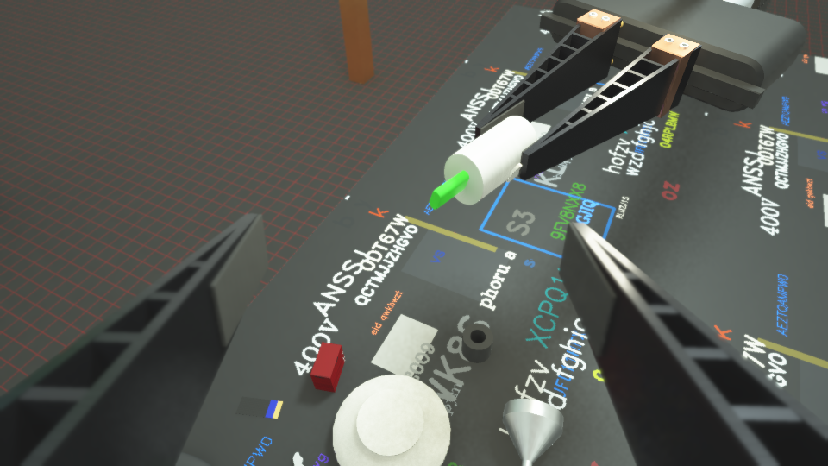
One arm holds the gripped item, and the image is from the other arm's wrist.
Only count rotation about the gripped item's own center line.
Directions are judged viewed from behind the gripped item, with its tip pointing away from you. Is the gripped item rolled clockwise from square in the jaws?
no
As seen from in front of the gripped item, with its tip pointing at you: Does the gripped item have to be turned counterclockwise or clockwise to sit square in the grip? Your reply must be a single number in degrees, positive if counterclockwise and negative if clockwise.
19
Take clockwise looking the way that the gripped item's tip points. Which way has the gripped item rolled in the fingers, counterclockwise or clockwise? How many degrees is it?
19 deg counterclockwise
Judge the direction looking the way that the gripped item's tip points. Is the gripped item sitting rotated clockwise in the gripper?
no
